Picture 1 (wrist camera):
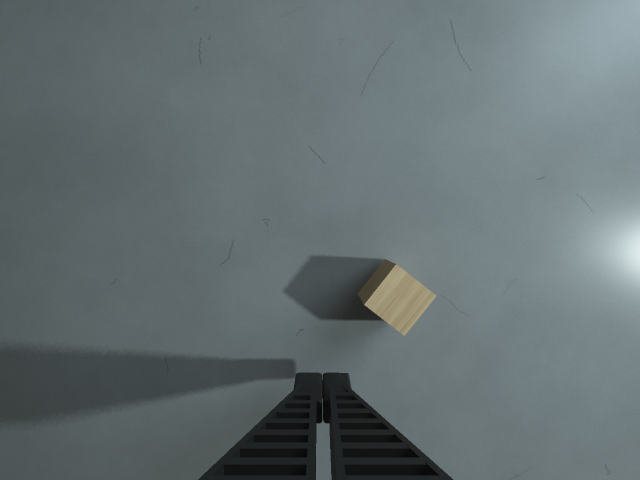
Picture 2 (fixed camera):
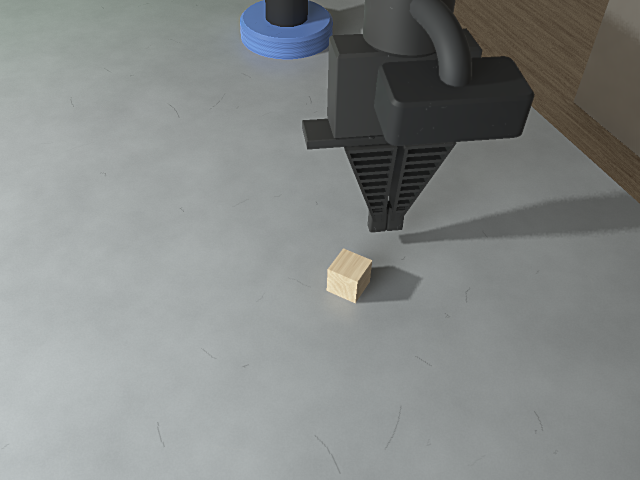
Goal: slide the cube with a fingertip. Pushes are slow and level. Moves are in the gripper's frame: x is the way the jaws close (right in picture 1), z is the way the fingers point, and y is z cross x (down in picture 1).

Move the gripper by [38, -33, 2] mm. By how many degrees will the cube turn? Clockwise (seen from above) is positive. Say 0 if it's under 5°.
-38

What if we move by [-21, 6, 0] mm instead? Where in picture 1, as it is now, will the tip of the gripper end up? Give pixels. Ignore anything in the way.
[273, 396]

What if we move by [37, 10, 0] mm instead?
[408, 404]
